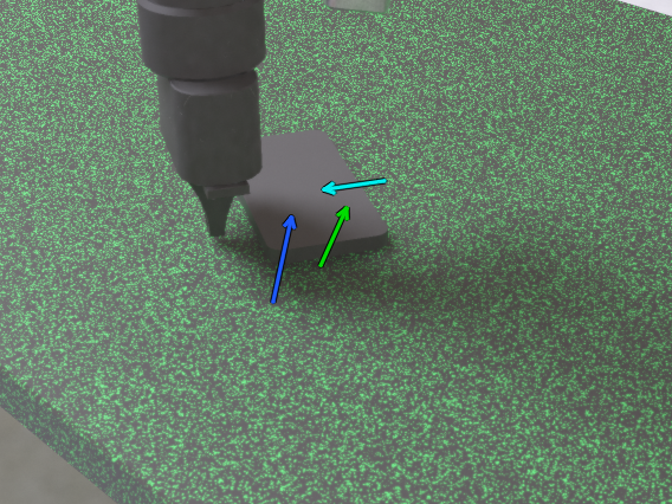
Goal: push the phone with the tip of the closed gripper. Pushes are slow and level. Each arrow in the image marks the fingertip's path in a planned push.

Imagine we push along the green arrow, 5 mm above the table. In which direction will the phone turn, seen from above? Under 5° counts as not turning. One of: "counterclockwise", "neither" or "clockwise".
counterclockwise
